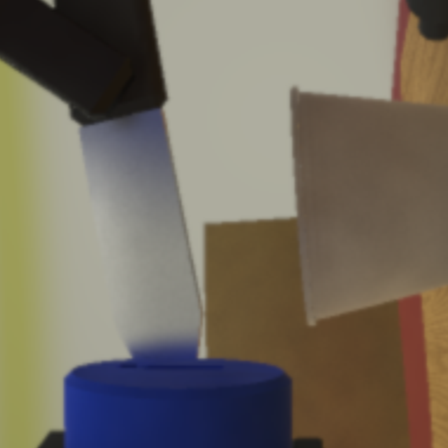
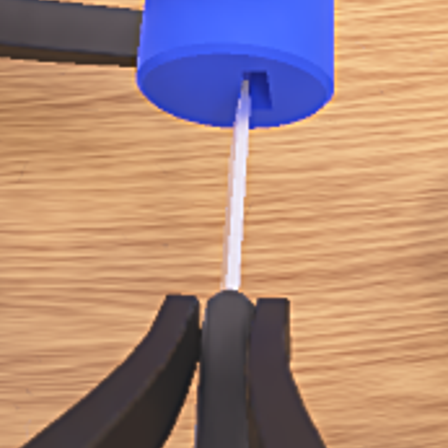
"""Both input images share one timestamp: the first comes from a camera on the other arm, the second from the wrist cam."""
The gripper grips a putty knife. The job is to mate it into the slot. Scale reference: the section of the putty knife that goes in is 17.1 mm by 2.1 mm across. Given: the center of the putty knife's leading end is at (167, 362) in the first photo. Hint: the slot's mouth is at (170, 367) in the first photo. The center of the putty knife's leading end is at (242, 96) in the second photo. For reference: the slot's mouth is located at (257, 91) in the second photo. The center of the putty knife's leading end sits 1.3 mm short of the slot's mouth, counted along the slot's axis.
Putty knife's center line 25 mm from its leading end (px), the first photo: (141, 232)
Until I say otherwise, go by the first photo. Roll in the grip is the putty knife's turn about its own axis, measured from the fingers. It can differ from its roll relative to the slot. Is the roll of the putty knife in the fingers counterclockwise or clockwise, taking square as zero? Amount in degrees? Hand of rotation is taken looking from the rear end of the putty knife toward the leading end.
11° clockwise
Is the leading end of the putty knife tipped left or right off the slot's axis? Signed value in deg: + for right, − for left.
+11
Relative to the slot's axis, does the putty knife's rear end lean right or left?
Left
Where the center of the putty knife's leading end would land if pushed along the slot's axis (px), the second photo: (242, 91)
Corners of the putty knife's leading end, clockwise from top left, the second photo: (242, 80), (248, 80), (241, 112), (236, 112)
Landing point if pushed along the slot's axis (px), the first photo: (168, 369)
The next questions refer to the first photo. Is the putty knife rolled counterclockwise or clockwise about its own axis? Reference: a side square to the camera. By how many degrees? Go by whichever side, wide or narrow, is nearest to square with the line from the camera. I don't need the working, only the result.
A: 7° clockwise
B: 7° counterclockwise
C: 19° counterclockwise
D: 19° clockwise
D
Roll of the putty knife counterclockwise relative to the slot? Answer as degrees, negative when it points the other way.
-11
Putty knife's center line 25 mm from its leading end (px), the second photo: (234, 201)
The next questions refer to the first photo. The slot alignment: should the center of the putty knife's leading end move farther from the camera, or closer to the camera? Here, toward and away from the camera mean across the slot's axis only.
Farther
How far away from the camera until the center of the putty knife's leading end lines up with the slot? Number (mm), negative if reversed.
+3.2
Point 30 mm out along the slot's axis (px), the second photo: (252, 229)
